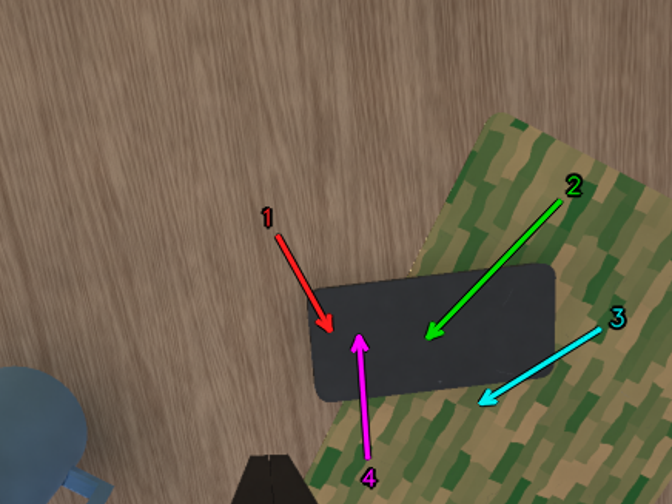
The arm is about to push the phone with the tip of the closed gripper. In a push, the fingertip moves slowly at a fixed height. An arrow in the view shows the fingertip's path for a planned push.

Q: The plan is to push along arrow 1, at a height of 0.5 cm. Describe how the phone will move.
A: It slides, and turns counterclockwise by about 15° (seen from above).
